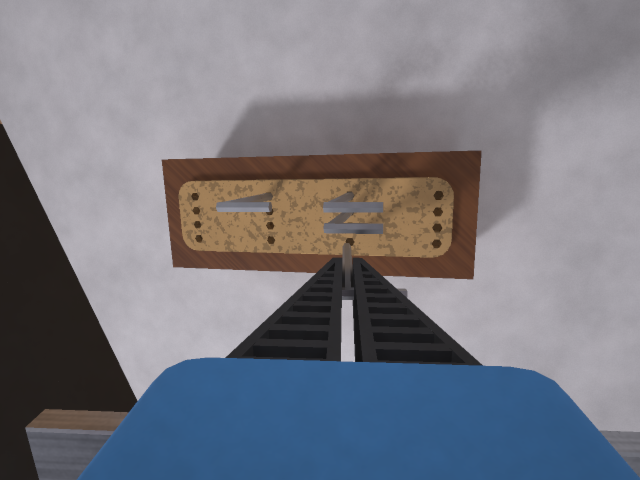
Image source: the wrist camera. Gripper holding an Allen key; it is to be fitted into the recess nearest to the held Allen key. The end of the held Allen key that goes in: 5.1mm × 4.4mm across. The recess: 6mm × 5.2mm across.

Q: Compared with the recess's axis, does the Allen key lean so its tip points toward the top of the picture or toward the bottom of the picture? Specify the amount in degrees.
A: 4° up
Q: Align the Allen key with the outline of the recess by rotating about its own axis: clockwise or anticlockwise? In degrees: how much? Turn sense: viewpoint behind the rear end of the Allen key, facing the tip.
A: Hard to tell from this view: somewhere between 3° clockwise and 27° anticlockwise. I'd look again from closer, or from another side.
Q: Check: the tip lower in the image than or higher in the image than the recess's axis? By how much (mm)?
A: 0.2 mm higher
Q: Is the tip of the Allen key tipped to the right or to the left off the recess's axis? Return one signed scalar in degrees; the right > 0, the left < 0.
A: -9
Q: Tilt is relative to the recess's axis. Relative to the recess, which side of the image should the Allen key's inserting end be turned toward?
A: Right
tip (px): (346, 246)
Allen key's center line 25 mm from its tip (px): (347, 260)
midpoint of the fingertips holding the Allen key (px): (347, 272)
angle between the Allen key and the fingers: 0°
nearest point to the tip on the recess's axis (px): (346, 246)
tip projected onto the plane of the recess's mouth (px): (350, 241)
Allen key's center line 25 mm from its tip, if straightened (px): (339, 256)
